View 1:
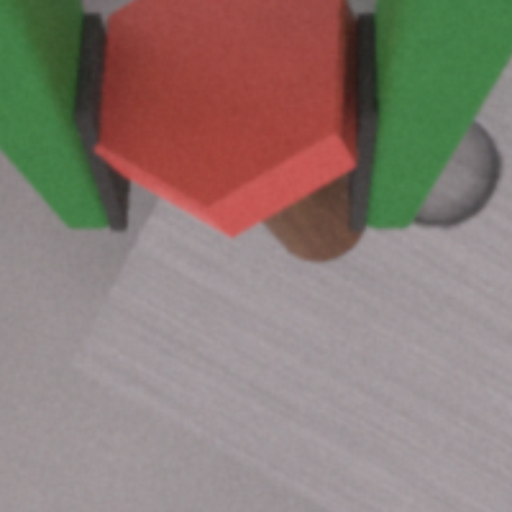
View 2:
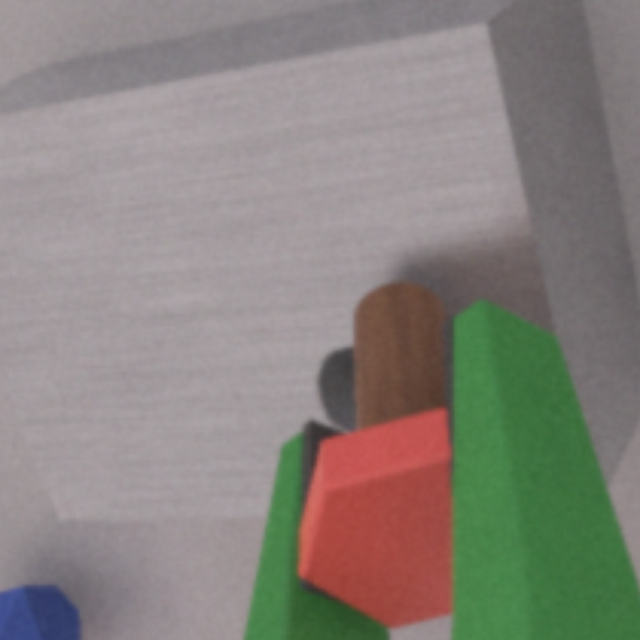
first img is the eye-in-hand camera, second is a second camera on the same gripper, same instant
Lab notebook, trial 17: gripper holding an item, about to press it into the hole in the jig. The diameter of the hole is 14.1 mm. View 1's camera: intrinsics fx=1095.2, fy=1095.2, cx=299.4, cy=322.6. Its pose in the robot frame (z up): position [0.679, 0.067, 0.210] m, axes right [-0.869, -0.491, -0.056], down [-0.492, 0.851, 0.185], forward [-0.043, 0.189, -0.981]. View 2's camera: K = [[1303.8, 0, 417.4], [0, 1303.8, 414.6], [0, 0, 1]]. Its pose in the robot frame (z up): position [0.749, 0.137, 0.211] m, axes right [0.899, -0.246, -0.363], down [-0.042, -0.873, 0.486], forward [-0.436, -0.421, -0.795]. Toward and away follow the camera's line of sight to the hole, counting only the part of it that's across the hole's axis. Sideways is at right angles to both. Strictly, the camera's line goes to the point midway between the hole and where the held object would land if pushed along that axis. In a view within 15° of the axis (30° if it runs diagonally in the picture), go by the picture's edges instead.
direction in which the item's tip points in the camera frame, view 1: [0.25, 0.22, 0.94]
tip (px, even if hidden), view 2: [399, 318]
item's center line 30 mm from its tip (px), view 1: [250, 118]
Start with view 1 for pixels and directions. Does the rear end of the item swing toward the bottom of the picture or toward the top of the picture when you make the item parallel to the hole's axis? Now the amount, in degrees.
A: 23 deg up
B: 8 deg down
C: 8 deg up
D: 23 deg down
D
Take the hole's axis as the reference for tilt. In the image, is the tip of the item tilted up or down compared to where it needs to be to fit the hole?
down
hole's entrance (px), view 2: [364, 396]
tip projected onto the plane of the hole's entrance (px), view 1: [322, 215]
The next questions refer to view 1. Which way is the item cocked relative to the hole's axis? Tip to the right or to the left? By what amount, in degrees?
right, 11 deg
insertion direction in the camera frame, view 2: [0.36, -0.49, 0.80]
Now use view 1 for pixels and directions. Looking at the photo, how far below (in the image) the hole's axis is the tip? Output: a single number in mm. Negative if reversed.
5.6
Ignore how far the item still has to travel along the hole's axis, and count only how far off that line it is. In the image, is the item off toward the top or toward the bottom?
Bottom
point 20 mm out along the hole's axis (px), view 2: [299, 475]
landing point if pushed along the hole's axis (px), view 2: [408, 308]
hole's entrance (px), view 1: [441, 169]
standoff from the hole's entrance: 2.7 mm
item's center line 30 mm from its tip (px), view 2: [413, 481]
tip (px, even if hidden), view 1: [322, 217]
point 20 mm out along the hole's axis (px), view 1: [454, 178]
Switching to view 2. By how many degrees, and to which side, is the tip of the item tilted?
25° to the left
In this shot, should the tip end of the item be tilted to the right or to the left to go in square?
It should be tilted to the right.
